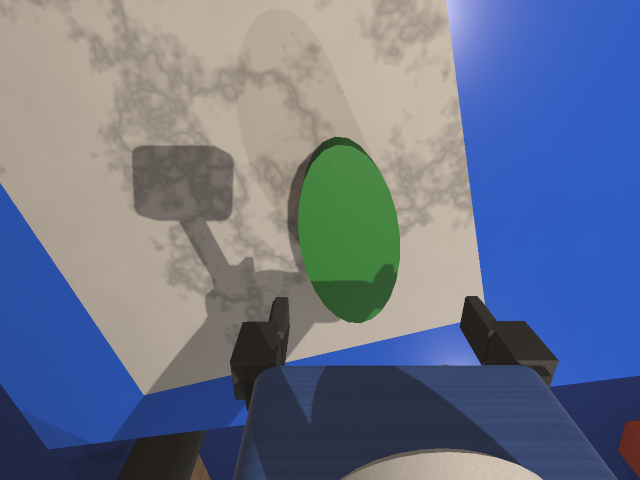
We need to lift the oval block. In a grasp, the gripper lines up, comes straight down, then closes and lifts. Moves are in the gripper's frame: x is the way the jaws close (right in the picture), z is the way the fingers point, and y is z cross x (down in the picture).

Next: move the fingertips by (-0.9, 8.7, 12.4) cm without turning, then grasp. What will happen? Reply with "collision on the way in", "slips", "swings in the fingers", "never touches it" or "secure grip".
slips
